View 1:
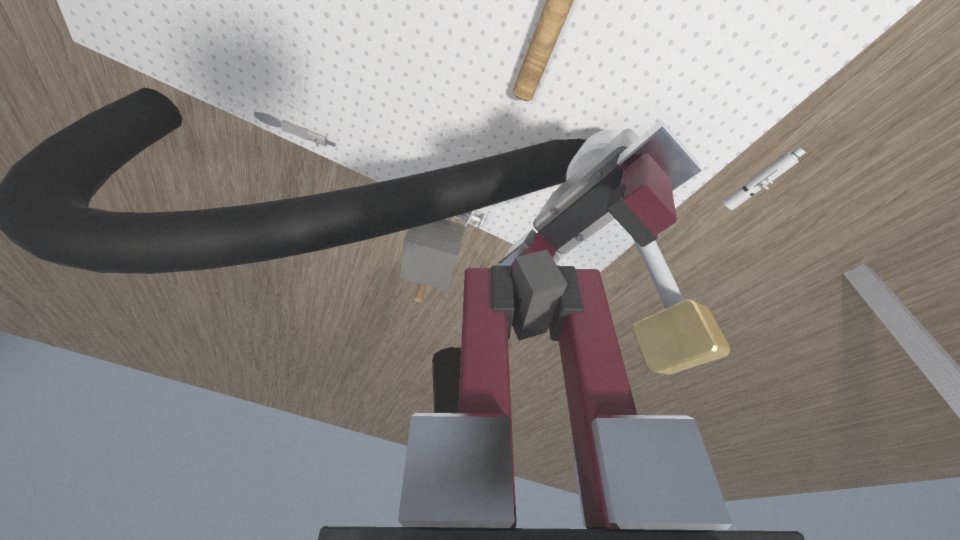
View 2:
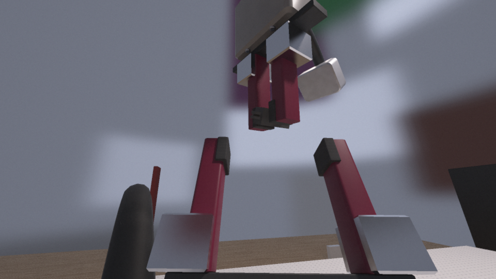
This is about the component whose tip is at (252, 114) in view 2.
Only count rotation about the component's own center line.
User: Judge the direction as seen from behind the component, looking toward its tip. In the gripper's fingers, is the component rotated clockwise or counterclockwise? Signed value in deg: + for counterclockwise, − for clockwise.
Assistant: 19
